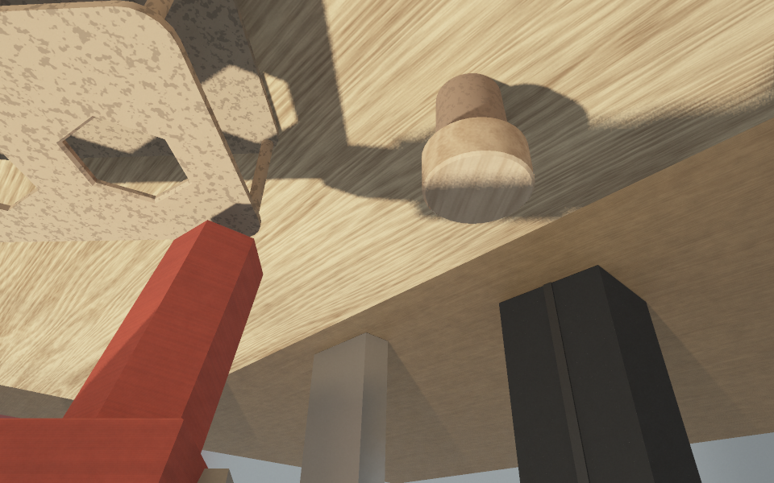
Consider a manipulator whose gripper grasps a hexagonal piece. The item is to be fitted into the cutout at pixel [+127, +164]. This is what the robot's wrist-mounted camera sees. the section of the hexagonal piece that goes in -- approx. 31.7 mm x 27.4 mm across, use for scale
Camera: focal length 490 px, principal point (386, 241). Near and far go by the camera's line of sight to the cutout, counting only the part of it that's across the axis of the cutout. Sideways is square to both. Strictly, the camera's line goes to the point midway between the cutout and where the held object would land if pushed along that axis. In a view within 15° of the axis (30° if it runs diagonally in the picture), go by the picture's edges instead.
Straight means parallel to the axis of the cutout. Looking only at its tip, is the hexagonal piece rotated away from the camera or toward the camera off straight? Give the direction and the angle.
Away from the camera, 16°

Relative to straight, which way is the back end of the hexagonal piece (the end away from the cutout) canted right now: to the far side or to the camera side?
Camera side

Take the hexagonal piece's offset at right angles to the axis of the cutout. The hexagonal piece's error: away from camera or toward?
Away from the camera.

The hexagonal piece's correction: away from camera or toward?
Toward the camera.

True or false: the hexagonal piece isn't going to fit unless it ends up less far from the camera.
True

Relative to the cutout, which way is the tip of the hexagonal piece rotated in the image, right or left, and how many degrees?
Right, 9 degrees

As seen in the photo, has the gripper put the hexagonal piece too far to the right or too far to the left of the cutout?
It has put it too far to the right.

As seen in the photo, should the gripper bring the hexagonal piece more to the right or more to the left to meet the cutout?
It should bring it more to the left.

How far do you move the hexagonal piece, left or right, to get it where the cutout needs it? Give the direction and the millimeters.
35.4 mm left
